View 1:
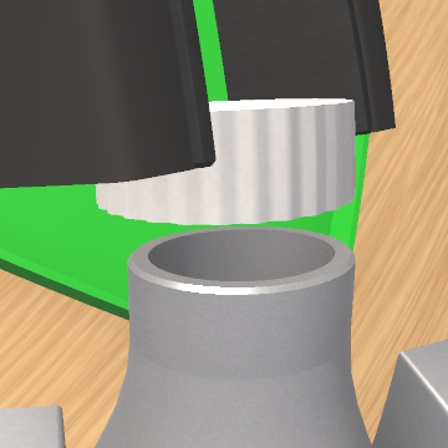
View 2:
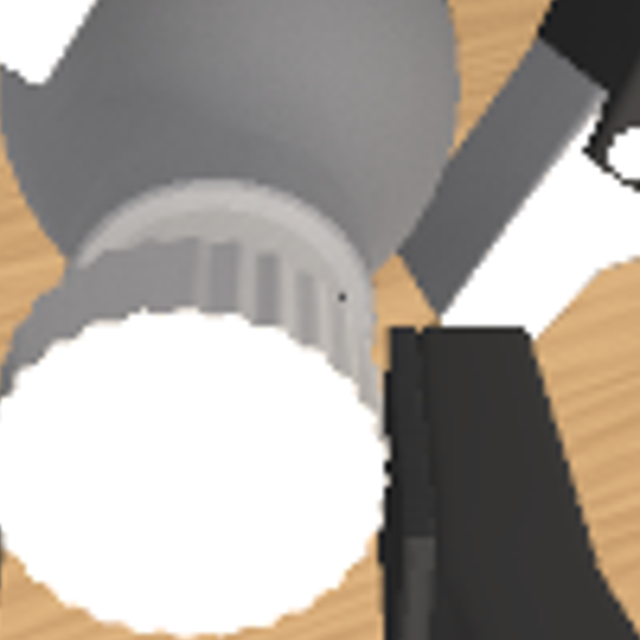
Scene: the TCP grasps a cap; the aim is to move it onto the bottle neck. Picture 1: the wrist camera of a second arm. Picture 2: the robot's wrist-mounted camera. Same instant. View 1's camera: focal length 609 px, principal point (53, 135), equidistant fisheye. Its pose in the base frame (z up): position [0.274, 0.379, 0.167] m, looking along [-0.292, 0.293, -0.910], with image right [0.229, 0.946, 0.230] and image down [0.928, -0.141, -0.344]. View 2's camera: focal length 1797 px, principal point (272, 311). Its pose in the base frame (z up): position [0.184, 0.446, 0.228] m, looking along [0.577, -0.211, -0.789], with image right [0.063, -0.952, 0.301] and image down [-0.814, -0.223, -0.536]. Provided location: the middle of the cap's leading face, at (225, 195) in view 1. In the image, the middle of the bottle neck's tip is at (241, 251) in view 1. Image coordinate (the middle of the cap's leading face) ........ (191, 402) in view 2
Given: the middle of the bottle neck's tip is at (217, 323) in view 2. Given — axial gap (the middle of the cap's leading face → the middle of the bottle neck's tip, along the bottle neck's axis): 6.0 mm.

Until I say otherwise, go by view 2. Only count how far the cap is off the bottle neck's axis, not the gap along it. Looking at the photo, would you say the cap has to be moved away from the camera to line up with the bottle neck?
No
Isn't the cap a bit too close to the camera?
No
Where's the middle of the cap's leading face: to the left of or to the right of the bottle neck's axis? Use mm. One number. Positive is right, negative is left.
-2
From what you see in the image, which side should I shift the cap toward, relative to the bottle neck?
The right
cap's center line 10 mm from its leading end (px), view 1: (223, 114)
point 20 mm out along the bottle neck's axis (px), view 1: (237, 80)
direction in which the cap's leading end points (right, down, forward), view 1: [0.06, 1.00, 0.07]
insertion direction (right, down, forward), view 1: [0.06, 1.00, 0.07]
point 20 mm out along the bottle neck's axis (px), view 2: (210, 463)
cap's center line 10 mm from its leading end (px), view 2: (186, 474)
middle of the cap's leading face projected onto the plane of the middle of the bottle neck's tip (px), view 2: (193, 363)
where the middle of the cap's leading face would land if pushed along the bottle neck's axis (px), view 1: (226, 243)
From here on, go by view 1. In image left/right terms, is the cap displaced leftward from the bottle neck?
Yes
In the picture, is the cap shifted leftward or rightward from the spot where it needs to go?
It's shifted leftward.
